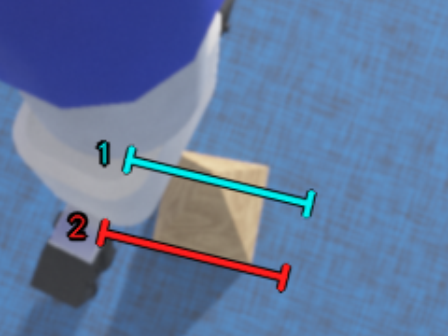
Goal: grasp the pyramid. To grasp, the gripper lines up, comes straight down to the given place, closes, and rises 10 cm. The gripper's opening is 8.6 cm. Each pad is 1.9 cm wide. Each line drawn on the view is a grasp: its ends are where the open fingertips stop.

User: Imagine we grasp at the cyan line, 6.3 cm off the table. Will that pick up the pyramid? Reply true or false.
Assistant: true
